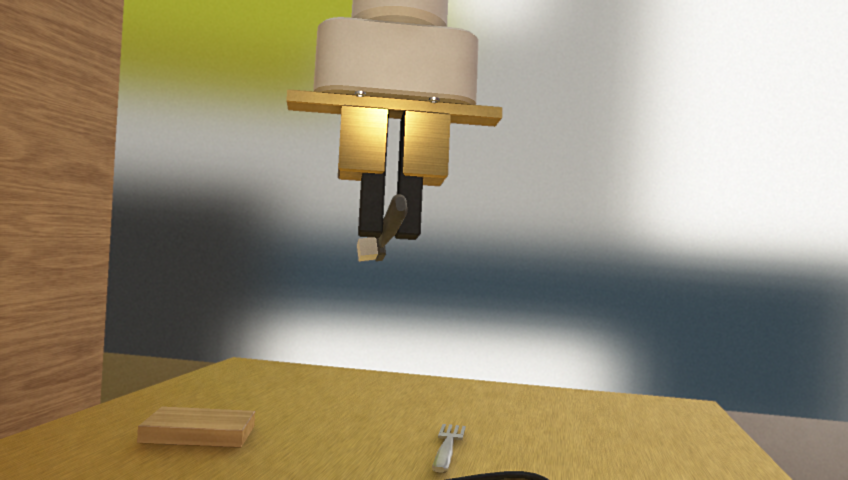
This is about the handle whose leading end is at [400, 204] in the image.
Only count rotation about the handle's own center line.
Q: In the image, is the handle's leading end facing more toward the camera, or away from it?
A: Toward

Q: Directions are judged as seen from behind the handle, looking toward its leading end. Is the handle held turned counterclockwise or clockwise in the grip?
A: Clockwise

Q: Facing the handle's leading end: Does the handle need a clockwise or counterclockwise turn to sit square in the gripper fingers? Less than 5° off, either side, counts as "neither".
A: Clockwise

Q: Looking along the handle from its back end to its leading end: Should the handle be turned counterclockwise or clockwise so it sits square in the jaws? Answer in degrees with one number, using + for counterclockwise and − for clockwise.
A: 10
